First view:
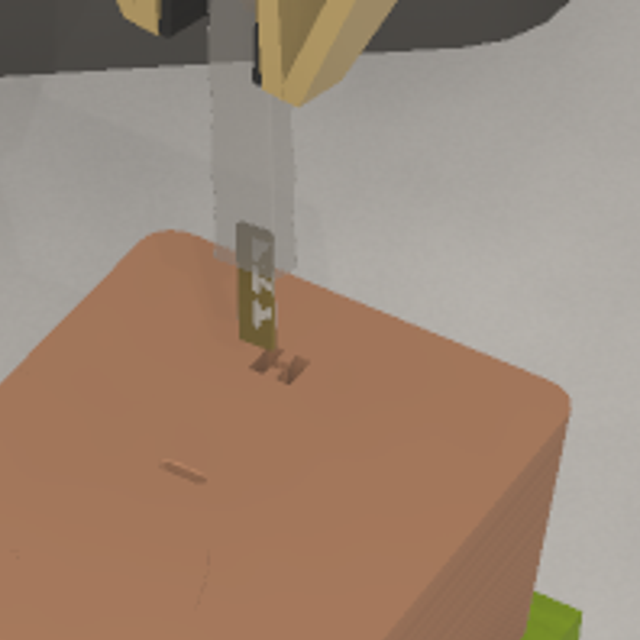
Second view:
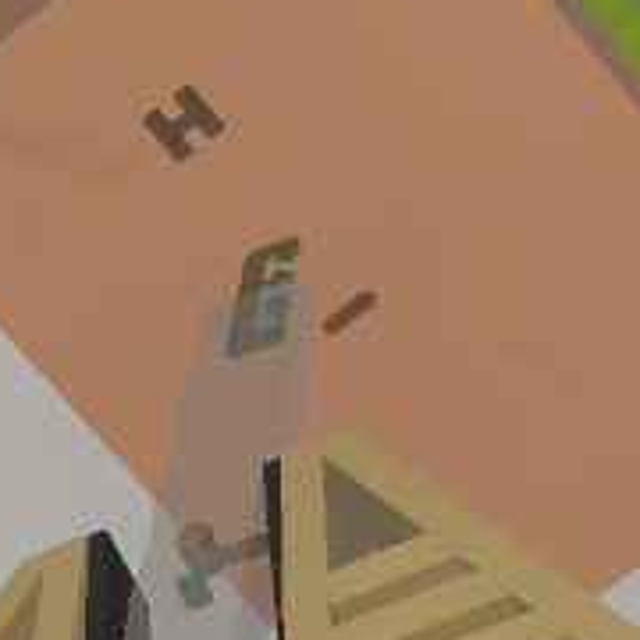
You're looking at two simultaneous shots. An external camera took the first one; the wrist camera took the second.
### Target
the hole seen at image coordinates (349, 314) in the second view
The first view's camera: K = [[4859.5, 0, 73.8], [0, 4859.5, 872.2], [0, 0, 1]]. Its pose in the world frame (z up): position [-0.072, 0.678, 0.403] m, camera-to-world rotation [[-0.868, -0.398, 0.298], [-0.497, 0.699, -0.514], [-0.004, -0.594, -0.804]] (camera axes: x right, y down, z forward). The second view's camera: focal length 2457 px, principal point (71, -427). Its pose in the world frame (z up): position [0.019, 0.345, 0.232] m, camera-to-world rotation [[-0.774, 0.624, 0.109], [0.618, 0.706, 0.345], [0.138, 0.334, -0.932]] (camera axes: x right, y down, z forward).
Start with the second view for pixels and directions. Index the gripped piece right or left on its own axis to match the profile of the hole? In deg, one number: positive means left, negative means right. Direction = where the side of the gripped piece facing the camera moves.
+12

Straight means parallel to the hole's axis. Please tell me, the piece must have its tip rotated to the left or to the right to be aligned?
To the left.

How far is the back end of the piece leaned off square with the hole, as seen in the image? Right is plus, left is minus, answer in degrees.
-12°

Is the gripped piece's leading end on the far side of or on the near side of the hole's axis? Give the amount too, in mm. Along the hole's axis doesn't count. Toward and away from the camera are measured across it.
Near side, 9 mm

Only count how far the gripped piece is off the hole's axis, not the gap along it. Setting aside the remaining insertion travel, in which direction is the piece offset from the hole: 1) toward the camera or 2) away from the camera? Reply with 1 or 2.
1

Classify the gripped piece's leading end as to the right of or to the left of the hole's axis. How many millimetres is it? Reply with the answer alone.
Left, 4 mm

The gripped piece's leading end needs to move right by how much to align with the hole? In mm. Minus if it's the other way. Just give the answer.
+4
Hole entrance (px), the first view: (183, 471)
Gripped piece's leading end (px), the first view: (257, 343)
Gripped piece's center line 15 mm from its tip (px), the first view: (253, 178)
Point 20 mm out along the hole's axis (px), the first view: (210, 275)
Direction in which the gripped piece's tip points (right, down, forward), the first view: [0.04, 0.82, 0.57]
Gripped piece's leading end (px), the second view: (273, 249)
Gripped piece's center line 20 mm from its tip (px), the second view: (234, 442)
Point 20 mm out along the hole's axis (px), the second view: (395, 486)
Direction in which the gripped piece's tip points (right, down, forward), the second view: [0.18, -0.25, 0.95]
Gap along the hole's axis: 7 mm
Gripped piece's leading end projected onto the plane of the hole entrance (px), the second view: (262, 197)
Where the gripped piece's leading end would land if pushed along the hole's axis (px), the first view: (247, 411)

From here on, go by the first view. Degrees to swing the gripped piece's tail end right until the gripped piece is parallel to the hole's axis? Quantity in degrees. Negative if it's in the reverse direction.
+9

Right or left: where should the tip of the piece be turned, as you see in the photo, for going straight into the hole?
left

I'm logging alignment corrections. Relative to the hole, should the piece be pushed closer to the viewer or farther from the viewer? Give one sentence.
It should be pushed closer to the viewer.

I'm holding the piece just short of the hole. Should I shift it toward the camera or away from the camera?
I should shift it toward the camera.

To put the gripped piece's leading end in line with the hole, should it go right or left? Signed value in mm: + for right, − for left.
-5

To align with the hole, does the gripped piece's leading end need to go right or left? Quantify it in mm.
Left, 5 mm
